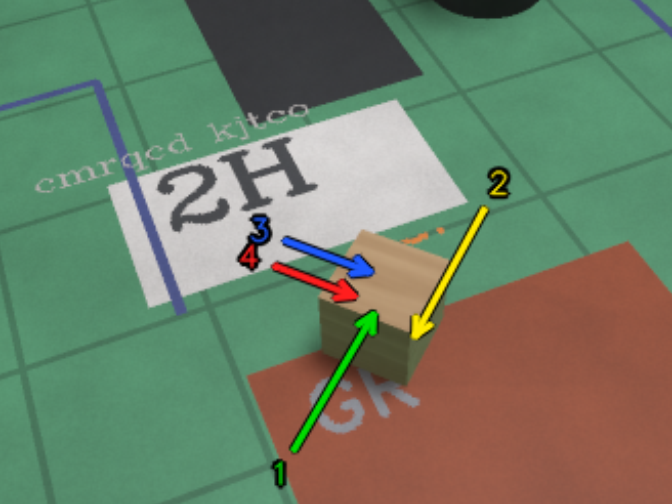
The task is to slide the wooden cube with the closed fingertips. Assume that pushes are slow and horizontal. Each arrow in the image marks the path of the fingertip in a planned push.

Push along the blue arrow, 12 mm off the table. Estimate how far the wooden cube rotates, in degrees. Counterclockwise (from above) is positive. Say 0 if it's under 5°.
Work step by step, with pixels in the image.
The push goes from [285, 240] to [369, 271].
In the image, it goes mostly right.
The center of mass is at [384, 308]. Projected to the push's height, it's at [384, 303].
The push's line passes above the center of mass.
Pushing right, above the center of mass, turns it clockwise.
Answer: -42
